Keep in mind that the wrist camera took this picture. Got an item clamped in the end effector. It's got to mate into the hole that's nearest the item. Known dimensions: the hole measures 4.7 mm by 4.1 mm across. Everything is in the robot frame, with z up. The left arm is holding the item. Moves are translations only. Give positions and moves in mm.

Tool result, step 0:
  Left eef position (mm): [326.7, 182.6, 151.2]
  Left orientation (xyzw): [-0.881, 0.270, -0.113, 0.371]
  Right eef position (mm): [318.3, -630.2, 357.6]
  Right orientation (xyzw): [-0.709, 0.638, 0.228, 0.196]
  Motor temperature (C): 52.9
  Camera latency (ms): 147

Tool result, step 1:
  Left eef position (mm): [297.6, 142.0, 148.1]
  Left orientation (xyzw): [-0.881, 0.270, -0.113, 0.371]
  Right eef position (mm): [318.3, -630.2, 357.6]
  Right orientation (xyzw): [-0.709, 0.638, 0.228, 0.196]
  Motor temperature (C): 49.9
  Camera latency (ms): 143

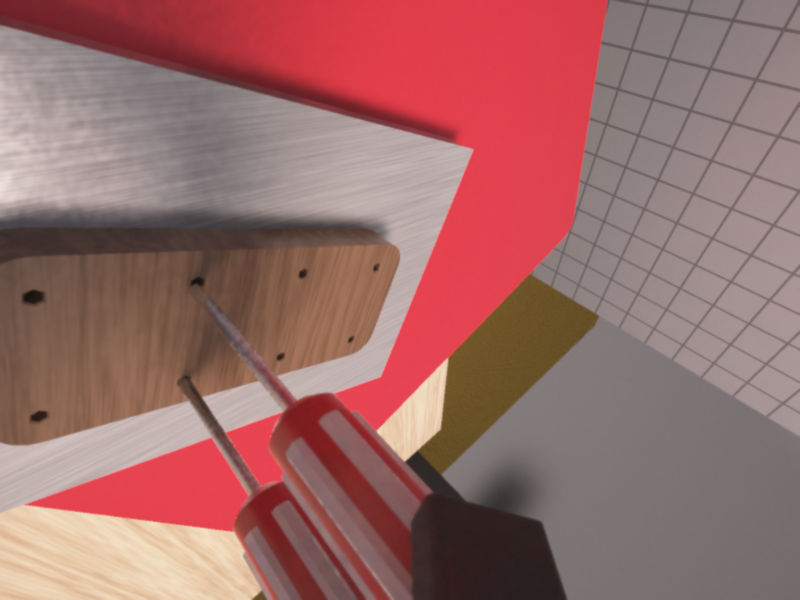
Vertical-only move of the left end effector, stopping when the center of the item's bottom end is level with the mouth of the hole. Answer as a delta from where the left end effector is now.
[0.0, 0.0, -1.3]
